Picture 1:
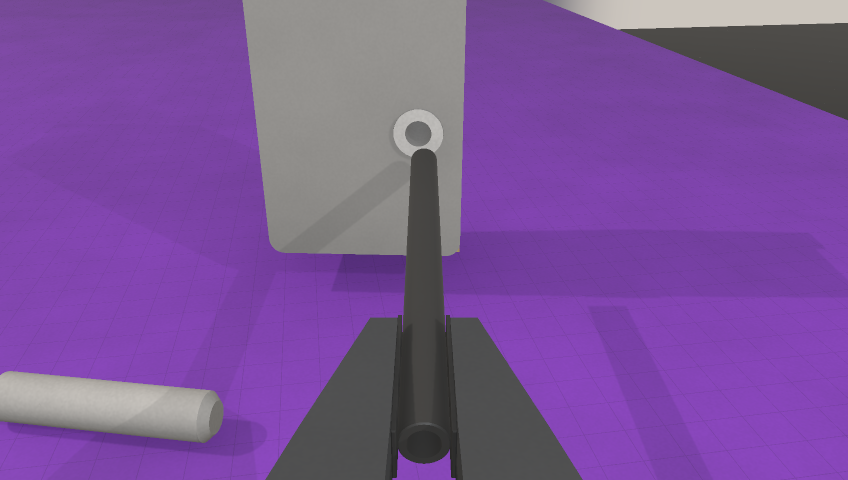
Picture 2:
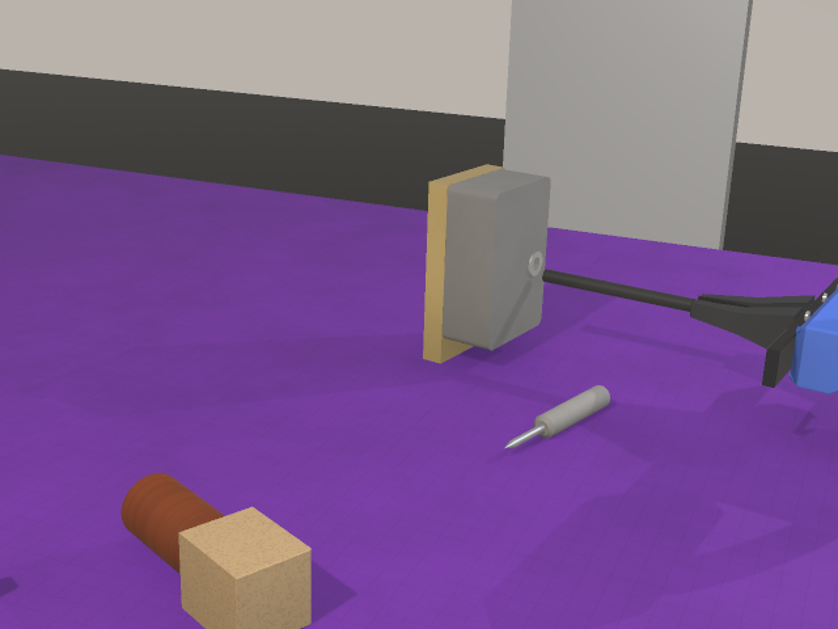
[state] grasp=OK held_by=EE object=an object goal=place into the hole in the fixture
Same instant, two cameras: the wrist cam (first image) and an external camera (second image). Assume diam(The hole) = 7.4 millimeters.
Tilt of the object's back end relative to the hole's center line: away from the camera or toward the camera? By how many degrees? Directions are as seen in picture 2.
away, 2°
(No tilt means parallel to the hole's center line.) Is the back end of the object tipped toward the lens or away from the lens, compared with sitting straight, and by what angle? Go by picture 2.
Away from the lens, 2°
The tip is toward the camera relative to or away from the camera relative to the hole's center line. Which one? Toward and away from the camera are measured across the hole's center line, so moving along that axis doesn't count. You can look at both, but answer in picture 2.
away
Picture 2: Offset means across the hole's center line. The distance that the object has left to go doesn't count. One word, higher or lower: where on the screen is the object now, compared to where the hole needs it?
lower
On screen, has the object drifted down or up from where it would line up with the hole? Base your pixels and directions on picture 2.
Down
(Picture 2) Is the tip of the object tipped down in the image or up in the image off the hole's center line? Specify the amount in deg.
down, 1°
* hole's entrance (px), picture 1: (418, 133)
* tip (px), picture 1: (423, 160)
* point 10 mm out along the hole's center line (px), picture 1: (416, 145)
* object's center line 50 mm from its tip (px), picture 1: (423, 240)
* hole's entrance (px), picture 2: (536, 263)
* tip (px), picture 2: (545, 275)
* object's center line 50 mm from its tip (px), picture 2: (629, 292)
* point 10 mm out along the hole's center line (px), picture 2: (552, 267)
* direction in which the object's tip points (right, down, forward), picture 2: [-0.85, -0.20, 0.49]
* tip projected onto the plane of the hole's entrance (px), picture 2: (537, 273)
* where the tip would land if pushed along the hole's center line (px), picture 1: (424, 155)
